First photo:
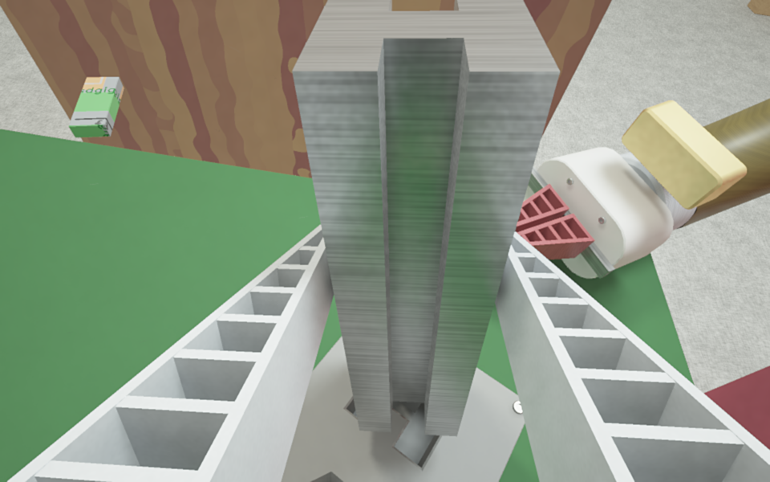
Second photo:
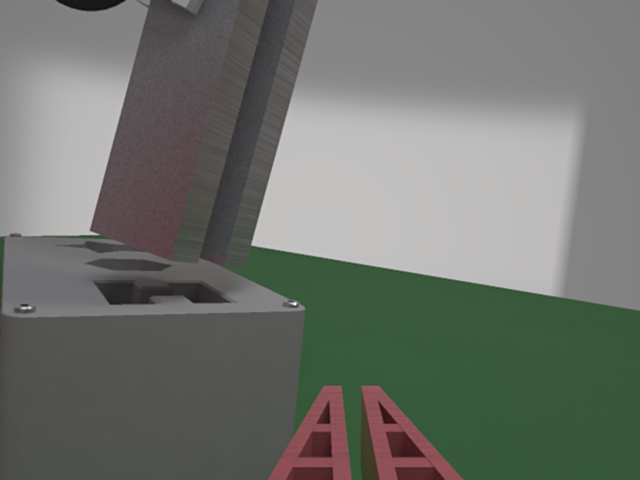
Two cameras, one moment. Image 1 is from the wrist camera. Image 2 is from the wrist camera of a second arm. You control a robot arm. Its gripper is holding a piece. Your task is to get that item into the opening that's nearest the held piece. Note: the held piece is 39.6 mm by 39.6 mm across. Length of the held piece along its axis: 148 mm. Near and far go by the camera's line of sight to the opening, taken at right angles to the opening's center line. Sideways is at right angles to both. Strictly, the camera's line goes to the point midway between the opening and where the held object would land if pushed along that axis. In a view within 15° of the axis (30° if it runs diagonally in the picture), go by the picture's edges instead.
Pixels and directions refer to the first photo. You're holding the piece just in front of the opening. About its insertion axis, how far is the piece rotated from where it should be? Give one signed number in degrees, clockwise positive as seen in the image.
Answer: -31°
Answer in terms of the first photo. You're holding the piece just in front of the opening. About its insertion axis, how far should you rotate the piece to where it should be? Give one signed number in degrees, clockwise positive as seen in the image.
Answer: +31°
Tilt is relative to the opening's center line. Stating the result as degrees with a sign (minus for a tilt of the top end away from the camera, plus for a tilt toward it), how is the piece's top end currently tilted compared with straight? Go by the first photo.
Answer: -3°
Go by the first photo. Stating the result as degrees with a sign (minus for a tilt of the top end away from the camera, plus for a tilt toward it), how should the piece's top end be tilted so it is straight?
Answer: +3°
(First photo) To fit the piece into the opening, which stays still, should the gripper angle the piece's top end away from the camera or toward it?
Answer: Angle the top end 3 degrees toward the camera.
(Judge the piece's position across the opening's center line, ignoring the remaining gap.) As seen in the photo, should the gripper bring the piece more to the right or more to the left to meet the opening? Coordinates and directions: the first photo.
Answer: It should bring it more to the right.
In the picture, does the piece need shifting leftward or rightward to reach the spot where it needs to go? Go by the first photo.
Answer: It needs shifting rightward.
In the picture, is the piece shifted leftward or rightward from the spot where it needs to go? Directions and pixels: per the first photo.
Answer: It's shifted leftward.
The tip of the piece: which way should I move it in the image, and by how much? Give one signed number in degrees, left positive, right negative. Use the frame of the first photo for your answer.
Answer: 10°
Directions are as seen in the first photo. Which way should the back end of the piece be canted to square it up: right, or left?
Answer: It should be canted right.
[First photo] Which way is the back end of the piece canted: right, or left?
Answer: It's canted left.
